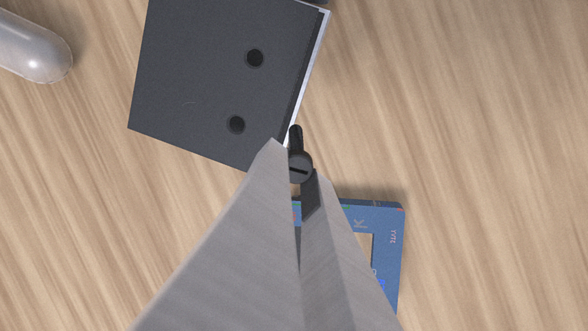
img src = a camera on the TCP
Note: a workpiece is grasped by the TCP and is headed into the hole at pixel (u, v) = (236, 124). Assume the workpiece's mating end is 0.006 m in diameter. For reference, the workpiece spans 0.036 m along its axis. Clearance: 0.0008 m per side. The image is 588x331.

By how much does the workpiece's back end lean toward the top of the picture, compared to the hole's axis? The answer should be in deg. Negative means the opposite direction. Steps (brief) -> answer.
Tip at [295, 130]
30 mm back along its center line: [296, 162]
If it were straight, that would be at [280, 147]
The difference has a component of 15.4 px toward the bottom of the picture
At about 2.78 px/mm, that's 15.4 / 2.78 = 5.5 mm
Its back end leans asin(5.5 / 30) = 11° that way, so its tip points toward the top of the picture
Final answer: -11
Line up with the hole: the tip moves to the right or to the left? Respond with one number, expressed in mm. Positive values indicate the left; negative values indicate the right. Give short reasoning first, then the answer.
Tip at [295, 130], hole at [236, 124]
Gap along the axis ≈ 9.8 mm
Pushed straight in, it lands at [299, 126]
Its miss has a component of 63.4 px to the right
Scale that way ≈ 2.15 px/mm
Offset = 63.4 / 2.15 = 29.5 mm
Final answer: +29.5
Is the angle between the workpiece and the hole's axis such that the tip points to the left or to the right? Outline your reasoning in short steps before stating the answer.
Tip at [295, 130]
30 mm back along its center line: [296, 162]
If it were straight, that would be at [280, 147]
The difference has a component of 16.0 px to the right
At about 2.82 px/mm, that's 16.0 / 2.82 = 5.7 mm
Its back end leans asin(5.7 / 30) = 11° that way, so its tip points to the left
Final answer: Left
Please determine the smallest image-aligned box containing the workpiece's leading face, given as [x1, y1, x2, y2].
[288, 123, 302, 136]
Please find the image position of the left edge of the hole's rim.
[228, 124]
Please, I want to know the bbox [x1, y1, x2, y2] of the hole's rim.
[228, 116, 244, 132]
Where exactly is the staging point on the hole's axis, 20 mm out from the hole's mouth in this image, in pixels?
[220, 133]
